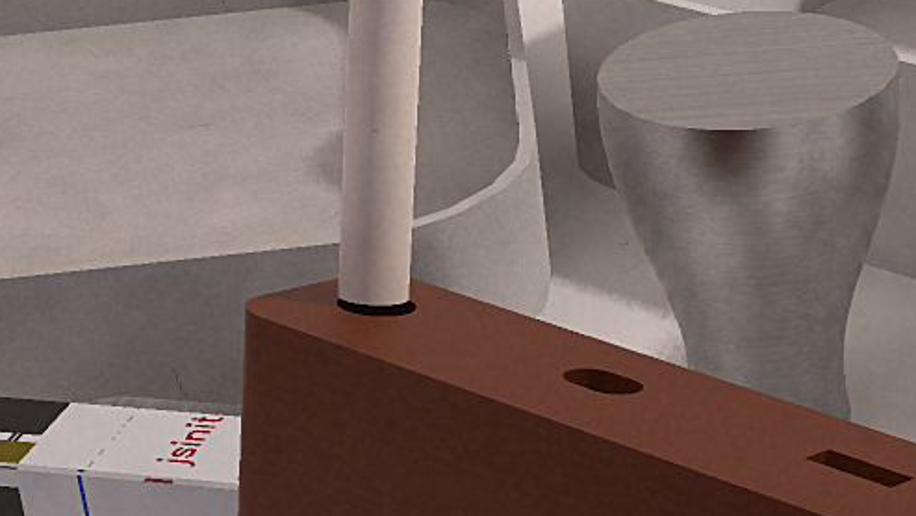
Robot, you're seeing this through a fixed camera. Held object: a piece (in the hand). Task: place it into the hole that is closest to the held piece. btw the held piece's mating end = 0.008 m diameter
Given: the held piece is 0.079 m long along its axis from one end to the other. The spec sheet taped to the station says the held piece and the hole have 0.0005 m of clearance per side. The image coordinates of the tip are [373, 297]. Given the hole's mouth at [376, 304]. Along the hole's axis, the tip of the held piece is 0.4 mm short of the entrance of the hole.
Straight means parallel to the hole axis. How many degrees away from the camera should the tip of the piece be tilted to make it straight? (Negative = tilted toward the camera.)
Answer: 4°
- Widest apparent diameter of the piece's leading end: 70 px
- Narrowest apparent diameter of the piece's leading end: 16 px
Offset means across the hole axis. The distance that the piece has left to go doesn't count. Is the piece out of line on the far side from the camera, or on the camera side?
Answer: On the far side from the camera, 1.7 mm.
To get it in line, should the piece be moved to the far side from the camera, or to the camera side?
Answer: To the camera side, 1.7 mm.
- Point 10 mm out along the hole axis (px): [381, 219]
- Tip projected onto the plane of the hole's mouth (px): [373, 300]
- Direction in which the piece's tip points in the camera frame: [-0.08, 0.96, 0.28]
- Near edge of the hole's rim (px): [376, 316]
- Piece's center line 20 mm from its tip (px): [380, 123]
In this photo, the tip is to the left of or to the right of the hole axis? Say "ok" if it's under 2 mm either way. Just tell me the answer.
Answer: ok
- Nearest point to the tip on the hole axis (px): [376, 301]
